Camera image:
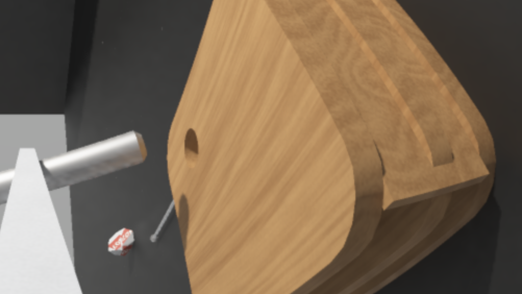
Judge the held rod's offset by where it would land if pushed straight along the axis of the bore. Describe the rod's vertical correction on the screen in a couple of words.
Move it down
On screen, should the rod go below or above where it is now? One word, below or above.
below
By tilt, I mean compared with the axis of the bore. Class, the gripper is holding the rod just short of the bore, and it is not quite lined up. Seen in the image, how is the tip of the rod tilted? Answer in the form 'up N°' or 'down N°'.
up 16.5°
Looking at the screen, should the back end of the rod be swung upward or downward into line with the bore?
upward
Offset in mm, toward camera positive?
-4.0 mm
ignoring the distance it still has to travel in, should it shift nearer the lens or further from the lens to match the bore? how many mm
nearer the lens, 4.0 mm
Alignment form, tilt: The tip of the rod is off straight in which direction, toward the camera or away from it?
The tip is off straight by 11.9° toward the camera.
